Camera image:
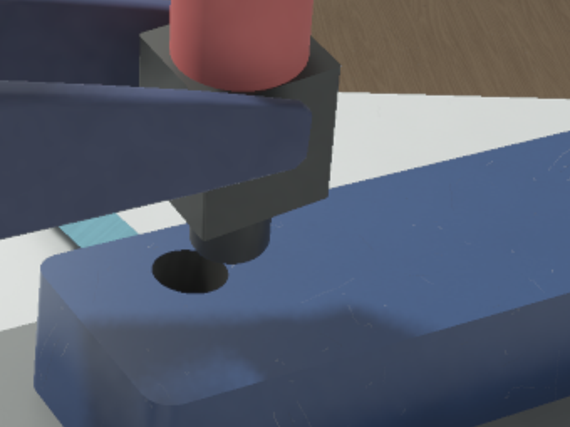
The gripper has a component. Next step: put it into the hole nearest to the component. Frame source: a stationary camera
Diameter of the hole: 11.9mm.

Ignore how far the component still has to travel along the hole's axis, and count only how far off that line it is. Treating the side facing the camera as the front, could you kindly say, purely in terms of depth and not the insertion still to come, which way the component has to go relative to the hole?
Toward the back
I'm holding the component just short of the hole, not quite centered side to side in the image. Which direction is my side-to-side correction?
Leftward.
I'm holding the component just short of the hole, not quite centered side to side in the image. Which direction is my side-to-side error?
Rightward.
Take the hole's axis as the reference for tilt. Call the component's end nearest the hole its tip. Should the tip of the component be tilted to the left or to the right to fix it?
The tip should be tilted to the left.
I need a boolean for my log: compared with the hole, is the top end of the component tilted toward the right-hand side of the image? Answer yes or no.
no
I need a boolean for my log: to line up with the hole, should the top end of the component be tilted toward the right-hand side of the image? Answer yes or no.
yes
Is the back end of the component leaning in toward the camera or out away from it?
toward
